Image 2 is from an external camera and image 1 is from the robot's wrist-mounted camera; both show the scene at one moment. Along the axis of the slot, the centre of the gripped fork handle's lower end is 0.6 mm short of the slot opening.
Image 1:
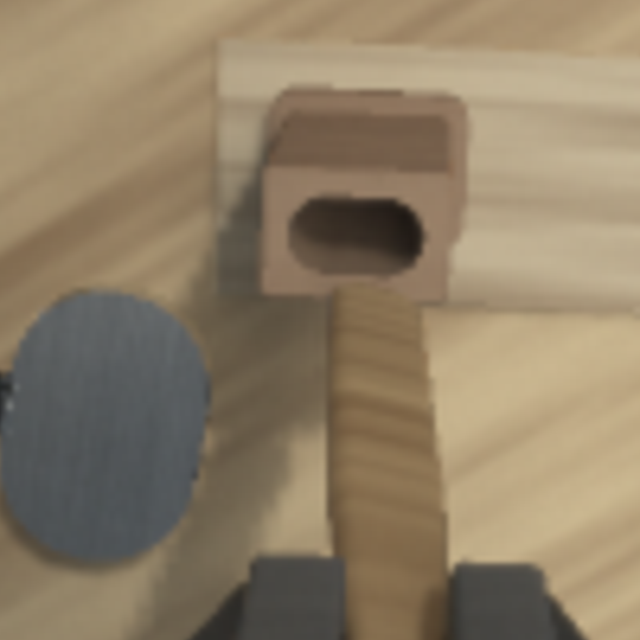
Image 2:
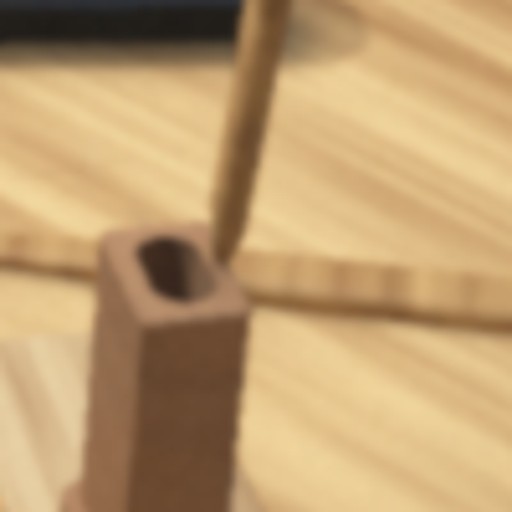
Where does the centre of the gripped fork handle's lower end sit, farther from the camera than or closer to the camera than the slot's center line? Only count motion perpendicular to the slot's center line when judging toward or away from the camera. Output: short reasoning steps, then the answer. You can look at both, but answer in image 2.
Leading end at [221, 250], slot at [175, 269]
Gap along the axis ≈ 0.6 mm
Pushed straight in, it lands at [220, 254]
Its miss has a component of 19.1 px farther from the camera
Scale that way ≈ 5.3 px/mm
Offset = 19.1 / 5.3 = 3.6 mm
So: Farther
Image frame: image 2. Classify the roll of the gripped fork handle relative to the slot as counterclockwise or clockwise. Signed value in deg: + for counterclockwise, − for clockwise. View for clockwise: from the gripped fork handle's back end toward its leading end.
-14
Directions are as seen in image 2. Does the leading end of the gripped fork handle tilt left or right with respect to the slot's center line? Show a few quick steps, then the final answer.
Leading end at [221, 250]
20 mm back along its center line: [252, 88]
If it were straight, that would be at [236, 94]
The difference has a component of 15.9 px right
At about 9.5 px/mm, that's 15.9 / 9.5 = 1.7 mm
Its back end leans asin(1.7 / 20) = 5° that way, so its leading end points left
So: Left
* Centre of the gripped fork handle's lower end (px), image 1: [373, 297]
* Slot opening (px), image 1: [355, 236]
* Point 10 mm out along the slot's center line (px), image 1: [352, 258]
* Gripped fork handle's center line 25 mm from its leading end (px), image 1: [379, 394]
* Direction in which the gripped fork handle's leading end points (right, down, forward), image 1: [-0.04, -0.41, 0.91]
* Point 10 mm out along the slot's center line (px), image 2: [182, 192]
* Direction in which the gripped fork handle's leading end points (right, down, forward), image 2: [-0.19, 0.82, 0.54]
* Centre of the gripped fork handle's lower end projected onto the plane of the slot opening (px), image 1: [373, 296]
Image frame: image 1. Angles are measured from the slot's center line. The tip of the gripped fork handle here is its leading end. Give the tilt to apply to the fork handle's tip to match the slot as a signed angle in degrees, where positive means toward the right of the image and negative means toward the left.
+3°
